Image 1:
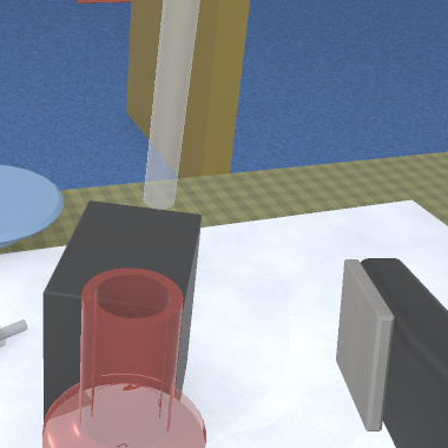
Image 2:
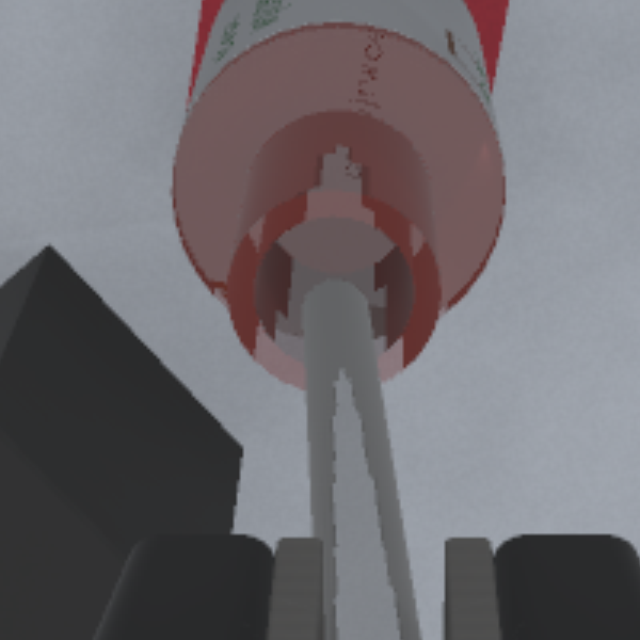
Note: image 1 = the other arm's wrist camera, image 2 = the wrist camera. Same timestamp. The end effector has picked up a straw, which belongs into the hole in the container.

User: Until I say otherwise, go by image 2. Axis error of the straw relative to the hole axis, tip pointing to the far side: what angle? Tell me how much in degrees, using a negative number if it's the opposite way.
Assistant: 5

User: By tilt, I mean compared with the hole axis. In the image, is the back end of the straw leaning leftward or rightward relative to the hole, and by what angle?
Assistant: Rightward, 2°

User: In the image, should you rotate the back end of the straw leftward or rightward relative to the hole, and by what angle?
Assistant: Leftward, 2°

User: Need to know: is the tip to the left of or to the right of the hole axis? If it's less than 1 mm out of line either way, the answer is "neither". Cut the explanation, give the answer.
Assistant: neither

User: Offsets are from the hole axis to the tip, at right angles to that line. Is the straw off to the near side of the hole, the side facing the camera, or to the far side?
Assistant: near

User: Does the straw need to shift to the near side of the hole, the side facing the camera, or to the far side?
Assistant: far
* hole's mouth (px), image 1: (132, 295)
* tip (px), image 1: (158, 200)
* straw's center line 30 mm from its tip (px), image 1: (177, 40)
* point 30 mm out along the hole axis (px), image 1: (140, 156)
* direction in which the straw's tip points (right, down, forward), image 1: [-0.09, 0.84, 0.53]
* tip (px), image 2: (335, 312)
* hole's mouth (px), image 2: (334, 293)
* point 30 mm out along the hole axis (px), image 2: (328, 406)
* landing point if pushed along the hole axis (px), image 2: (339, 230)
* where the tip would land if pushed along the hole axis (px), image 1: (150, 311)
